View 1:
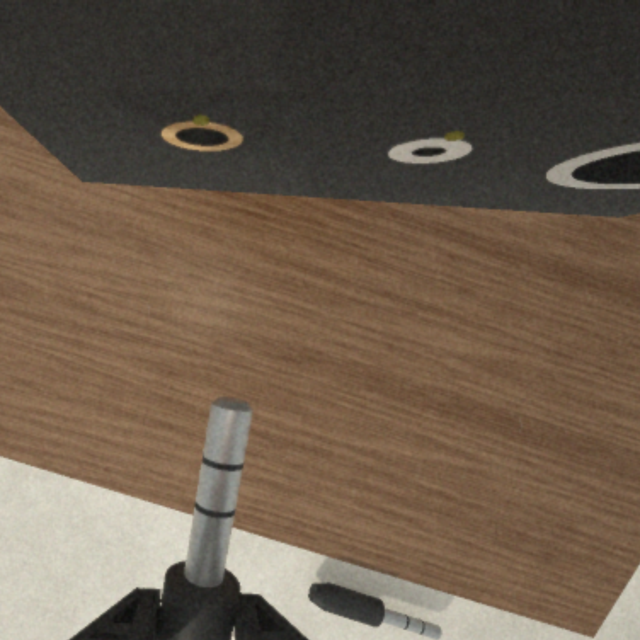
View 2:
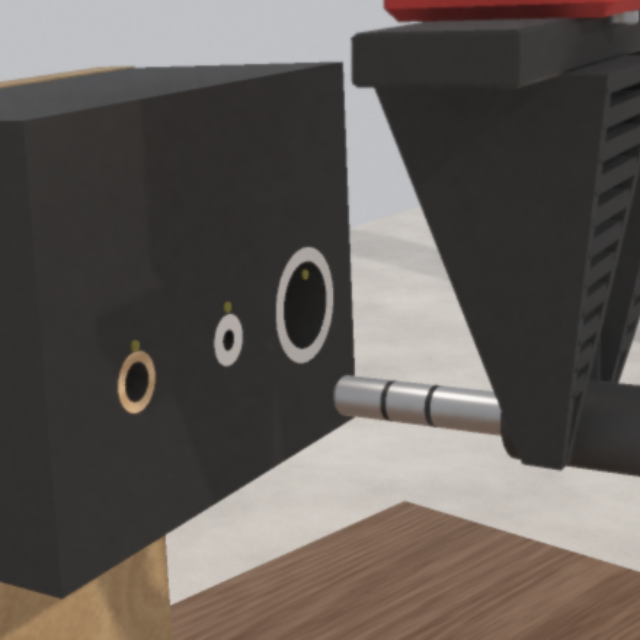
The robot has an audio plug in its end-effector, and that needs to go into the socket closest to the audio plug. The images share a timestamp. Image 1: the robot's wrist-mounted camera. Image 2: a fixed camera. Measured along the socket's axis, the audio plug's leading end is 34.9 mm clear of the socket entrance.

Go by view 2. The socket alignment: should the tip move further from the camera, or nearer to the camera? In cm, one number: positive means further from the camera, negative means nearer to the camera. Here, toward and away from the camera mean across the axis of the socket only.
-0.68
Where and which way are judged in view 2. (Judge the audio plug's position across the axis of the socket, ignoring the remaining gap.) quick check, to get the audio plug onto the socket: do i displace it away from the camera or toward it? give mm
toward the camera, 6.8 mm
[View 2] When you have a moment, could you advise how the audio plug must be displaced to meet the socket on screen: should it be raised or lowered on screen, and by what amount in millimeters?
Lowered, 2.6 mm
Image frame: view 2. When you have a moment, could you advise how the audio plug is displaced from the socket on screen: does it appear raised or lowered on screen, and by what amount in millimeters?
Raised, 2.6 mm
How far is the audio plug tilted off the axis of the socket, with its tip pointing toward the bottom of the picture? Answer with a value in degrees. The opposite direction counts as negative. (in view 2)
1
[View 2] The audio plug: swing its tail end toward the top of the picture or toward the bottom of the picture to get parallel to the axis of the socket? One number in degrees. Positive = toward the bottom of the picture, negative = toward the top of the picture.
1
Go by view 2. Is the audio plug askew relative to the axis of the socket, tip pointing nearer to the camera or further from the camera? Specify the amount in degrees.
Further, 5°
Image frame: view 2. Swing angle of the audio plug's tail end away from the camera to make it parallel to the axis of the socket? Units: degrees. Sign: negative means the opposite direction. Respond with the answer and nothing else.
5
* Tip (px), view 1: [233, 400]
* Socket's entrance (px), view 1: [202, 137]
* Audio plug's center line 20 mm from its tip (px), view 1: [212, 523]
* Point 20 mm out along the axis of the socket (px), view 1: [191, 293]
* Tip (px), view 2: [340, 394]
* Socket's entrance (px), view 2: [136, 381]
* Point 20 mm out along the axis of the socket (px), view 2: [236, 396]
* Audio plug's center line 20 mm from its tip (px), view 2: [455, 408]
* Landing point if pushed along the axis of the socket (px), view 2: [161, 370]
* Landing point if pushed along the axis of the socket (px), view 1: [257, 140]
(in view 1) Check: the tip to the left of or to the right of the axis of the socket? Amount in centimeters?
Right, 0.73 cm
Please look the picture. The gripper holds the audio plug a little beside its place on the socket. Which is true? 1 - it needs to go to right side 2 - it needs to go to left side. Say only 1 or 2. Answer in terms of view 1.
2
